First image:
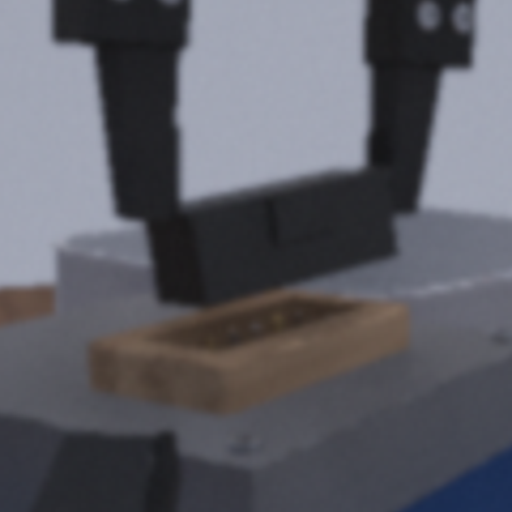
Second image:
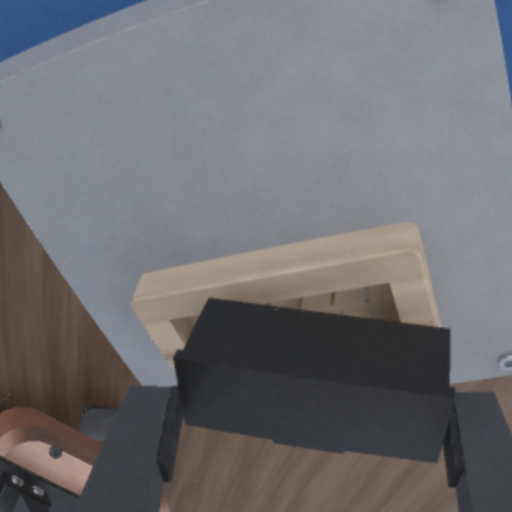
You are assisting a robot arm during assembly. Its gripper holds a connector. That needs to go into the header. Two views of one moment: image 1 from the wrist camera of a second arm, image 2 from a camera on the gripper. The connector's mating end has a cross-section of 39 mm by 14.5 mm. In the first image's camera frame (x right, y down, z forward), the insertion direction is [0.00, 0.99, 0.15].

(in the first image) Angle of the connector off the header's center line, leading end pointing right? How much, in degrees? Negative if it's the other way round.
8

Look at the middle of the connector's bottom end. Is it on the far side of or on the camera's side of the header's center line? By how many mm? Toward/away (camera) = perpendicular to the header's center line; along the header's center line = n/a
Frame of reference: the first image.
6.9 mm to the far side

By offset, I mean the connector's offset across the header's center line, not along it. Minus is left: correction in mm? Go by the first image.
-3.7 mm

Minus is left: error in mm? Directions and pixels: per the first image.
3.7 mm

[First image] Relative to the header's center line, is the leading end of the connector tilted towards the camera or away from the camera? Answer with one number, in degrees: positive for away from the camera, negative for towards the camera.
-1

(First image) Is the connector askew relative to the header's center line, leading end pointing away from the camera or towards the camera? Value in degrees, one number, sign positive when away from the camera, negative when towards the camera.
-1

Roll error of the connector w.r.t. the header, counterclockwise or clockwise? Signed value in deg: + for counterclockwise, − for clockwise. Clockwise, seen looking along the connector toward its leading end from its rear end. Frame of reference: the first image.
-17

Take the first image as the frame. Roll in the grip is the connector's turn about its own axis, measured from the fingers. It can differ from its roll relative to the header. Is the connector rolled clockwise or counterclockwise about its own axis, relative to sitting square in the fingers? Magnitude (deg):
0 deg
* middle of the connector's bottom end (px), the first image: [282, 279]
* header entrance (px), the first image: [259, 321]
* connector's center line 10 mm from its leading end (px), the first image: [273, 219]
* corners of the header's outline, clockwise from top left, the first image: [138, 339], [293, 296], [366, 306], [218, 352]
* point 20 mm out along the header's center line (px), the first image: [258, 196]
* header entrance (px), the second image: [287, 332]
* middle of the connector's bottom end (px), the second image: [326, 345]
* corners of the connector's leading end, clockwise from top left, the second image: [208, 296], [451, 327], [437, 391], [216, 360]
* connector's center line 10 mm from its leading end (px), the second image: [315, 388]
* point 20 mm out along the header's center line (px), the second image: [274, 426]
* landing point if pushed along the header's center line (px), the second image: [327, 321]
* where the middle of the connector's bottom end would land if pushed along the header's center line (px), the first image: [282, 312]

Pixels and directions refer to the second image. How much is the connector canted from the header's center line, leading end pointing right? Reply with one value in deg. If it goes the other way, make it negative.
6

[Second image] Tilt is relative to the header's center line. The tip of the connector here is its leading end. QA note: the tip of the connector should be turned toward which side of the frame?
Left
